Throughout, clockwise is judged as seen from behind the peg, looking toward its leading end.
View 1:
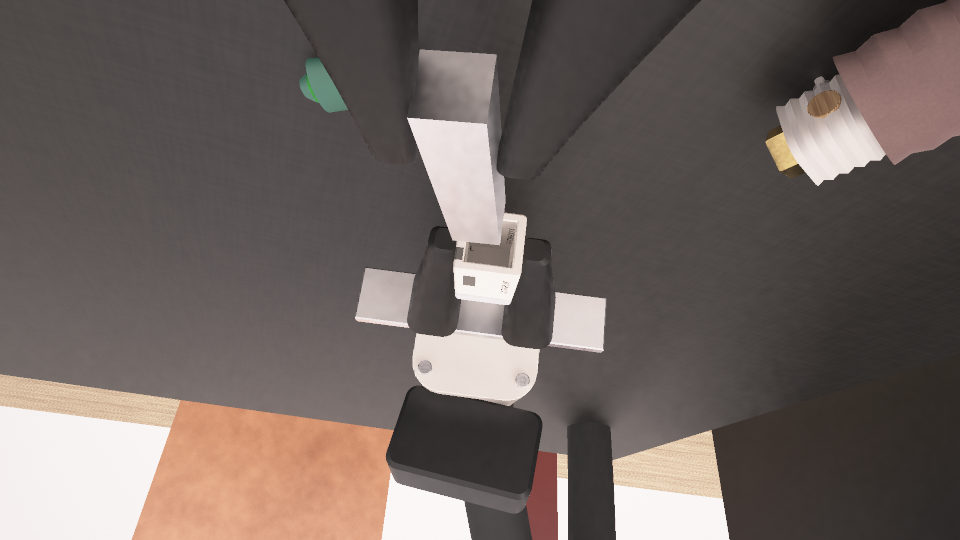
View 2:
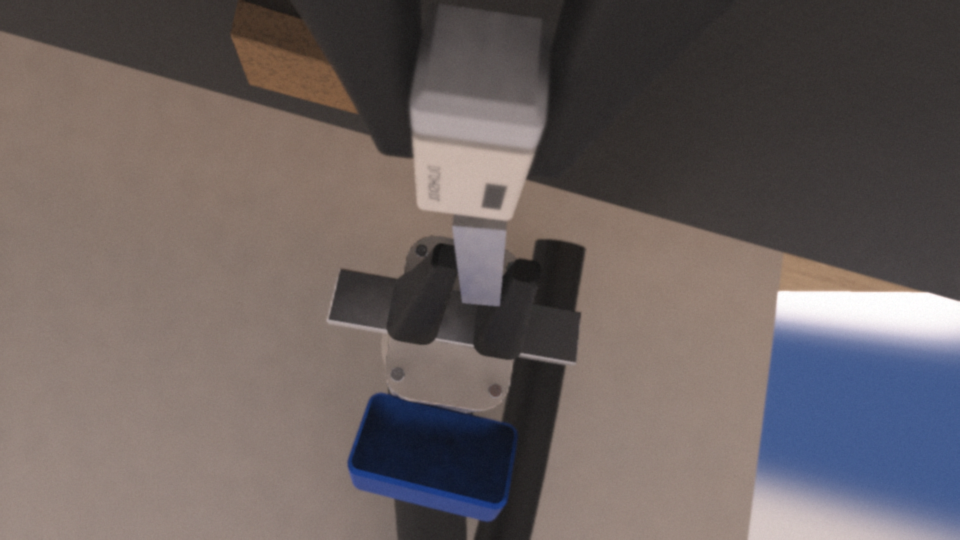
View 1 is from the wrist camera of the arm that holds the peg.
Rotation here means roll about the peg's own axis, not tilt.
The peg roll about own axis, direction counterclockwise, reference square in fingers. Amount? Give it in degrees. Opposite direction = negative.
-2

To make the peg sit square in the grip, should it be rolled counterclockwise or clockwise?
Counterclockwise

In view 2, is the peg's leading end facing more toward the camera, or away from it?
Toward
